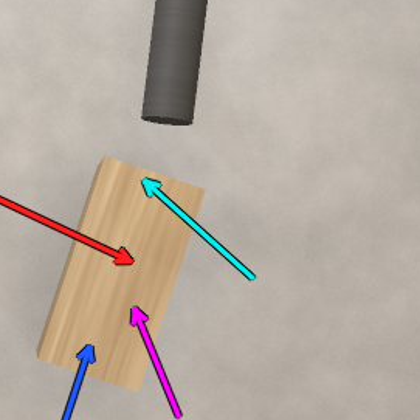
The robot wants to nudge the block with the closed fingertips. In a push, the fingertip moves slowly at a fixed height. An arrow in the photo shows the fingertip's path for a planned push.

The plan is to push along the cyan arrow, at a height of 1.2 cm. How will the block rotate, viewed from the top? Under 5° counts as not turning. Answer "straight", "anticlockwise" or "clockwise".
anticlockwise
